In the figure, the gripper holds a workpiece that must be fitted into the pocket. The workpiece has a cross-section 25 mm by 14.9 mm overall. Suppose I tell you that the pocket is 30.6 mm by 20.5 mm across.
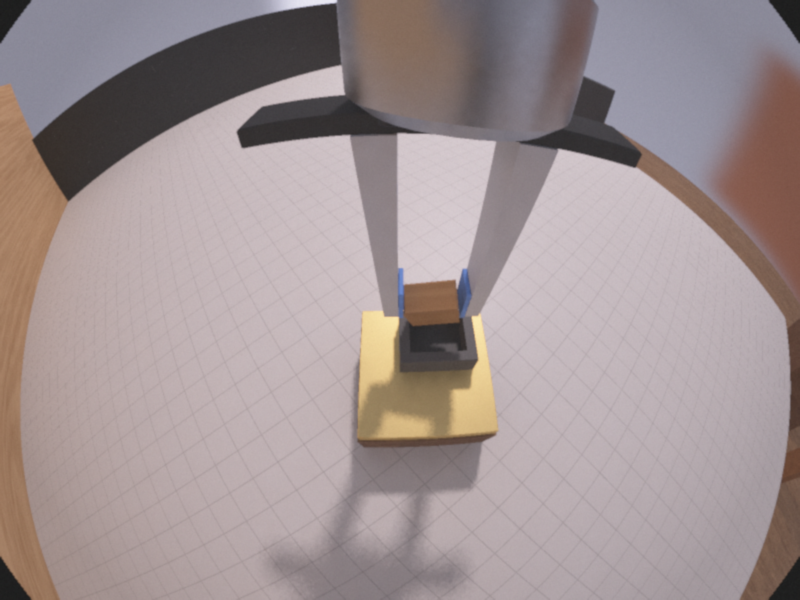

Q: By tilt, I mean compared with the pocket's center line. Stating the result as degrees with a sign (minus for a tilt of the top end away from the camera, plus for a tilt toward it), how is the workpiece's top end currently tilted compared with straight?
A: +21°

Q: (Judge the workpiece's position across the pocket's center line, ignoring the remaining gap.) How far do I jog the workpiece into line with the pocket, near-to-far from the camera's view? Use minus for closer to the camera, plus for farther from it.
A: -10.5 mm

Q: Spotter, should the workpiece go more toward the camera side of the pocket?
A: Yes

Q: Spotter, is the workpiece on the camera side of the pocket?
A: No

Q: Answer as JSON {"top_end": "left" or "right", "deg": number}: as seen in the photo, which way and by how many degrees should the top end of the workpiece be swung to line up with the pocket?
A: {"top_end": "right", "deg": 7}

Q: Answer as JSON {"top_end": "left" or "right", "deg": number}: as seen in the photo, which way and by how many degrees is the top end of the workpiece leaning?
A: {"top_end": "left", "deg": 7}

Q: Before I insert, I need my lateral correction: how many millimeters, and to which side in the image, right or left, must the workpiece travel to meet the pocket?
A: 3.9 mm, right

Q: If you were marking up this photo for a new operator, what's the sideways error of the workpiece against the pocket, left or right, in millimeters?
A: Left, 3.9 mm
